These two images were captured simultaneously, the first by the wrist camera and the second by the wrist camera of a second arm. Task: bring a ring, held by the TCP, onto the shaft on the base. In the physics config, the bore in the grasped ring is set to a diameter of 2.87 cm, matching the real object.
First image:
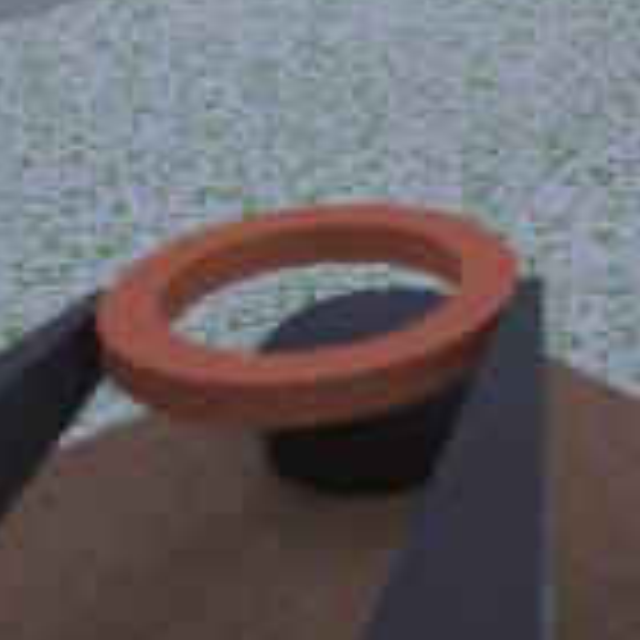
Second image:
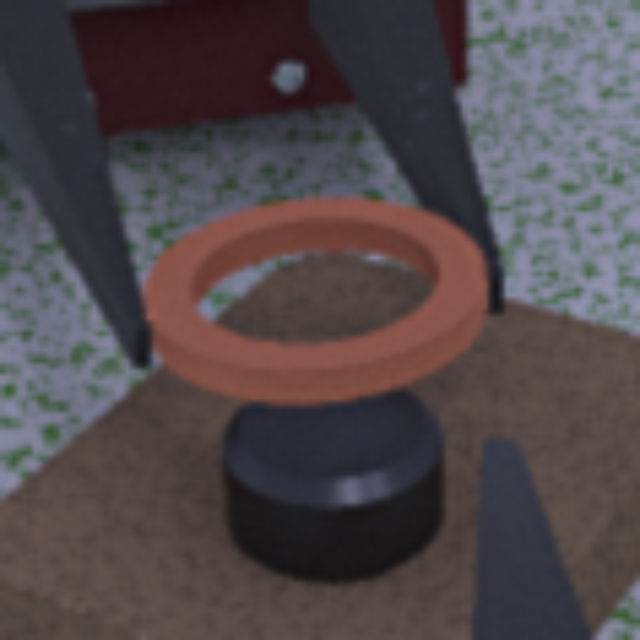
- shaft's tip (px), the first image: (370, 327)
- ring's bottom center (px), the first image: (318, 323)
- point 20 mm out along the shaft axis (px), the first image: (351, 151)
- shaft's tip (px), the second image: (332, 423)
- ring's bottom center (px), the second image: (317, 311)
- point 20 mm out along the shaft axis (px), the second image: (326, 271)
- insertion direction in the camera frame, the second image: [0.01, 0.88, 0.47]
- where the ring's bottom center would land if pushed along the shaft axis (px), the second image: (319, 359)
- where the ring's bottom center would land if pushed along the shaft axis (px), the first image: (325, 385)
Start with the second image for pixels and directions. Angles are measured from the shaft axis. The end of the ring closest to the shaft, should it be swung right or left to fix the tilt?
It should be swung left.
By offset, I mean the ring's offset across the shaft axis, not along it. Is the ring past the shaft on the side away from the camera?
Yes
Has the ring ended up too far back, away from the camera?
Yes
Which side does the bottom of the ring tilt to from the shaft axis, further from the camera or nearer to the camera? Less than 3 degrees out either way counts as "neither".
neither
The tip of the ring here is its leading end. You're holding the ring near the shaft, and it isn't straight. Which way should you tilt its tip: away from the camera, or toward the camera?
away
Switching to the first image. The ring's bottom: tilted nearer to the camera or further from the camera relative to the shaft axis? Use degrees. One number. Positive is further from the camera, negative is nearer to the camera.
+2
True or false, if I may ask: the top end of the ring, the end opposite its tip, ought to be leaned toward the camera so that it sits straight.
False
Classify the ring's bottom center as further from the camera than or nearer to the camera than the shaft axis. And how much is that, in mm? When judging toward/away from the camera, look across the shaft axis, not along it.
nearer, 12 mm
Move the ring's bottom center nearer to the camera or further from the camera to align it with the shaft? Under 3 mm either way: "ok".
further
